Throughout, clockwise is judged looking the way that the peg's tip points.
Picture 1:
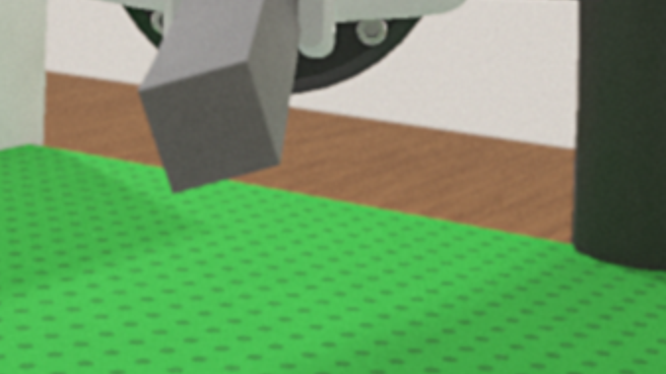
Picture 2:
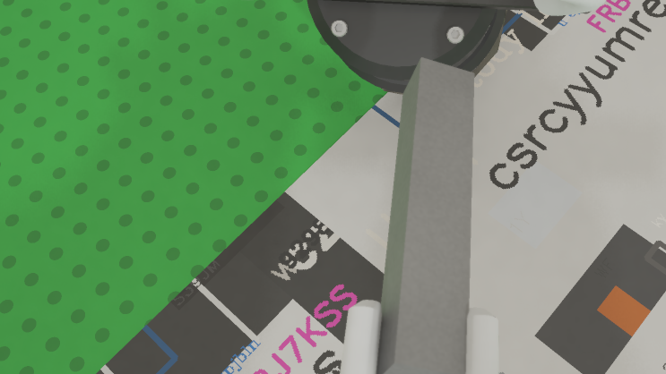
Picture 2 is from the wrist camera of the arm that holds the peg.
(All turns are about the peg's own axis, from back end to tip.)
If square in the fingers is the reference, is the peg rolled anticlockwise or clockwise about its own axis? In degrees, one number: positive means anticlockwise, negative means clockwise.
-19
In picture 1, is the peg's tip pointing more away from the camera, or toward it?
Toward
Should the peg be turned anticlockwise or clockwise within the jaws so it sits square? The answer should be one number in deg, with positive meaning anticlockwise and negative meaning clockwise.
19
